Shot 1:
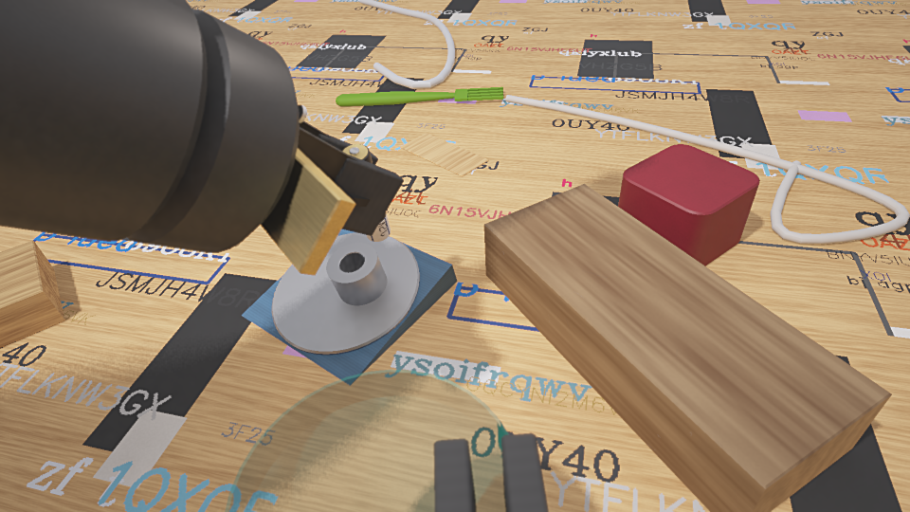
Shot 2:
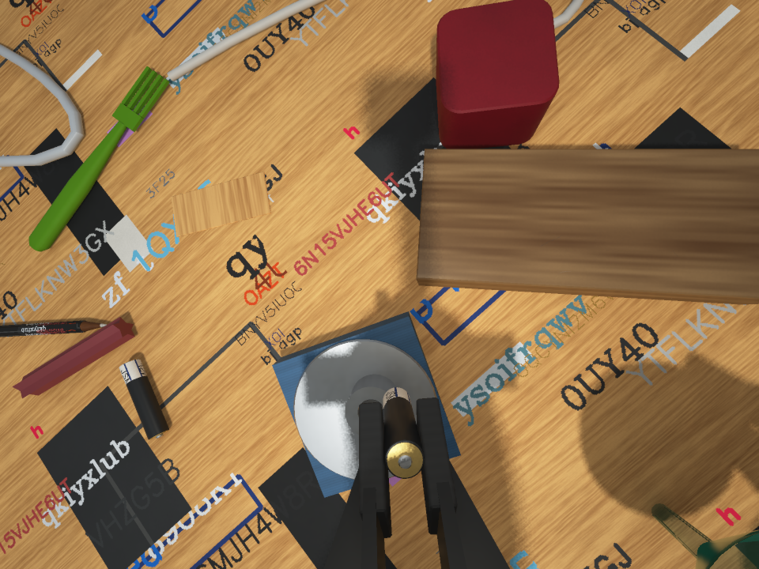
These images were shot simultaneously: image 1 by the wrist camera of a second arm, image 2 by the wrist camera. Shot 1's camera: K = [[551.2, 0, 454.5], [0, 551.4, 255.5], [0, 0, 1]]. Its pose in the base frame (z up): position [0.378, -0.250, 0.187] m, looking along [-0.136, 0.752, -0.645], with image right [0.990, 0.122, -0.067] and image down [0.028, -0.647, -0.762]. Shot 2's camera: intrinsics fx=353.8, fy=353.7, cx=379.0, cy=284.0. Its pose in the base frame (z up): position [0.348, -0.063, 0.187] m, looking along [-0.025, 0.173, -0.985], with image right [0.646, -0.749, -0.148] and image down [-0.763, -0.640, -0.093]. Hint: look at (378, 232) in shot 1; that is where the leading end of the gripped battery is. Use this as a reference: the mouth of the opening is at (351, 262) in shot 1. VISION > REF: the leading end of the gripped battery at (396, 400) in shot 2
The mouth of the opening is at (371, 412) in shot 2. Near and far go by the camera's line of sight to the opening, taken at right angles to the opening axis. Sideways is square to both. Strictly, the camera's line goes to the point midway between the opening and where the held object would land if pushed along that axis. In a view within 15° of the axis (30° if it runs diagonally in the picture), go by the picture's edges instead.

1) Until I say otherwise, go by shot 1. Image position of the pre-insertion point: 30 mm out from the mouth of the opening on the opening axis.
(329, 215)
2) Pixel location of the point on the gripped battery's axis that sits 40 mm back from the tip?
(357, 161)
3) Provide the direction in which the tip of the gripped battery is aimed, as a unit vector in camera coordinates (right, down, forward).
[0.09, 0.62, 0.78]
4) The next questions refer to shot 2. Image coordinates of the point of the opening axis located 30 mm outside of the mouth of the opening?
(362, 449)
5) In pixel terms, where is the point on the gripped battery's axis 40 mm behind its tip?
(403, 452)
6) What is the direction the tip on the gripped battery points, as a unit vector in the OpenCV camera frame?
[0.00, -0.03, 1.00]
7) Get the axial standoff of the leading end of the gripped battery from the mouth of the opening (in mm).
18.6 mm
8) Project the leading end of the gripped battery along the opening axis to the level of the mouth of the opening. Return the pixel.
(398, 383)
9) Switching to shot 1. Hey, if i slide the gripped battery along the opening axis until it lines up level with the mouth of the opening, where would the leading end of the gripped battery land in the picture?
(390, 261)
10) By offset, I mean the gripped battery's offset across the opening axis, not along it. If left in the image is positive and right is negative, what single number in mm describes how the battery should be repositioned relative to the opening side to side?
+15.8 mm
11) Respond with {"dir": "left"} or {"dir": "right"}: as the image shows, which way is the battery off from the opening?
{"dir": "right"}
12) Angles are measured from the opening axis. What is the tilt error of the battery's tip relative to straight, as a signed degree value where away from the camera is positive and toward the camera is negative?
+4.5°
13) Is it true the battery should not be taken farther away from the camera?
No
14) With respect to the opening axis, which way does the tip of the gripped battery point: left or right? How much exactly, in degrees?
left, 3.4 degrees
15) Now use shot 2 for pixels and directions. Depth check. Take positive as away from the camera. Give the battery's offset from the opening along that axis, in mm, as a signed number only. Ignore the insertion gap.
-15.7
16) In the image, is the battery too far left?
No
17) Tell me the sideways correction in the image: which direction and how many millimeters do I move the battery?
Left, 9.3 mm
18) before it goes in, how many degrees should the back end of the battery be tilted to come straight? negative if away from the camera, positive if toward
-3.4°
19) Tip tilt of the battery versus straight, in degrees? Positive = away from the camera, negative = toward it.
+3.4°
